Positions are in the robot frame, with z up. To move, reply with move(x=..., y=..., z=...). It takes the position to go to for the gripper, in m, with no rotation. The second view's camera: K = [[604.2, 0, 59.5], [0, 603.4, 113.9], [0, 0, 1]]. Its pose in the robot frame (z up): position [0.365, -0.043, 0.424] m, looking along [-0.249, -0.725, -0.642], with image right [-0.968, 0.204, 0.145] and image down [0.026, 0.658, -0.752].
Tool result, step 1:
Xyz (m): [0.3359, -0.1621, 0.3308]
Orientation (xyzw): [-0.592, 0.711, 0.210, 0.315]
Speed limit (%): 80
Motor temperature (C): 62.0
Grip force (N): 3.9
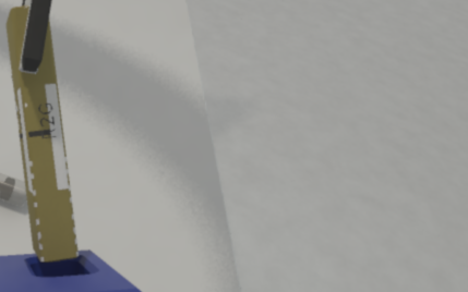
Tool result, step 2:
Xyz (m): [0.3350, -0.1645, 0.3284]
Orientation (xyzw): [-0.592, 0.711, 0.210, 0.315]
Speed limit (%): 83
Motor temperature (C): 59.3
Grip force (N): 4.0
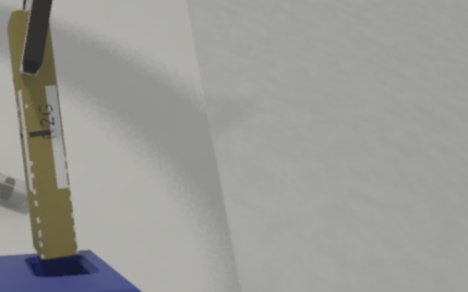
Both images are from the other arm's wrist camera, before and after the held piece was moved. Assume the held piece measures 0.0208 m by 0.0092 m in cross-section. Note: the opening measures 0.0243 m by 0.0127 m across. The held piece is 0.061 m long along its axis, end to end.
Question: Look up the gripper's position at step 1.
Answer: [0.3359, -0.1621, 0.3308]
